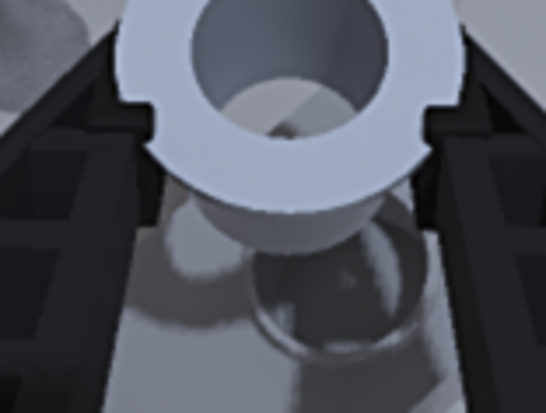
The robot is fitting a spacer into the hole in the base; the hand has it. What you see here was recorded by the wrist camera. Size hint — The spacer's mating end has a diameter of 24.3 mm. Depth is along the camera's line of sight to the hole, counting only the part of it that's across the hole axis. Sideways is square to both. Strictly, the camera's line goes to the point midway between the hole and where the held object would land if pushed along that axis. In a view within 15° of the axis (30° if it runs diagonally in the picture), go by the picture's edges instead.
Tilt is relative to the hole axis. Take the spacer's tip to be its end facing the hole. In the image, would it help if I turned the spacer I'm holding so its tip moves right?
Yes
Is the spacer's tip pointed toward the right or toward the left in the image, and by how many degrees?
Toward the left, 10.6°
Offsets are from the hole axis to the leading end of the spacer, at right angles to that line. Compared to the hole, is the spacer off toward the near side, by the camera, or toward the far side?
Toward the far side, 1.6 mm.
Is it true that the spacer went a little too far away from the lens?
Yes
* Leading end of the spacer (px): (288,152)
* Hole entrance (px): (339,262)
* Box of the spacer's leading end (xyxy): [181, 58, 394, 254]
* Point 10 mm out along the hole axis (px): (327,240)
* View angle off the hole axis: 19.1°
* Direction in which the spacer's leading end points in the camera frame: [0.00, 0.46, 0.89]
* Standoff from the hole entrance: 37.0 mm
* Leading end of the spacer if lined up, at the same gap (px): (288,166)
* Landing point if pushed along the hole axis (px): (339,250)
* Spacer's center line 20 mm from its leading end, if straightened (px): (248,75)
